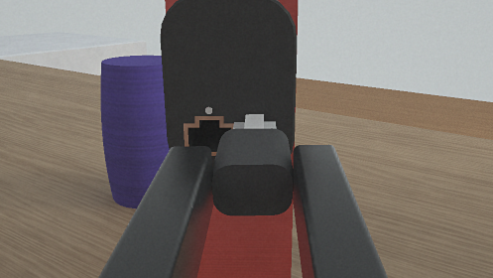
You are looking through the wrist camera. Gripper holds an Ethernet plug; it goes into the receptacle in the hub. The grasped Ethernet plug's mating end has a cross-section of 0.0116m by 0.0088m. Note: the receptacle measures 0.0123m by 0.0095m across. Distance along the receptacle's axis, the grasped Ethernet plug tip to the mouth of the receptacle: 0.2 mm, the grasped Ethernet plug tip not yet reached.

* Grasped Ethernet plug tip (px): [255, 132]
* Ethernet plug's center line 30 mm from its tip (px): [253, 173]
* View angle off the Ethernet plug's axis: 18°
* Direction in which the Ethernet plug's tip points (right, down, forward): [-0.02, -0.35, 0.94]
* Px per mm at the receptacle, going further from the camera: 3.3
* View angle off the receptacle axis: 19°
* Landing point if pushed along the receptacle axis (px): [255, 132]
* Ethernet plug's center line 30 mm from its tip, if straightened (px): [253, 171]

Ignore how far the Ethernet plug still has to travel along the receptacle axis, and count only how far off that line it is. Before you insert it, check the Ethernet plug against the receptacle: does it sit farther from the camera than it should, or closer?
Closer

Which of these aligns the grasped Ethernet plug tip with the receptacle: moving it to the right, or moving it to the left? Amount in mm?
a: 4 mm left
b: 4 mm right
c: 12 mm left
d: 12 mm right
c

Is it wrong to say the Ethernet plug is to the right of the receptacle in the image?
No

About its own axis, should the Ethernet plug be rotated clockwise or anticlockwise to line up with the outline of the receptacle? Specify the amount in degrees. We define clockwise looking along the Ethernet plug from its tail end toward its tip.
Clockwise, 1°
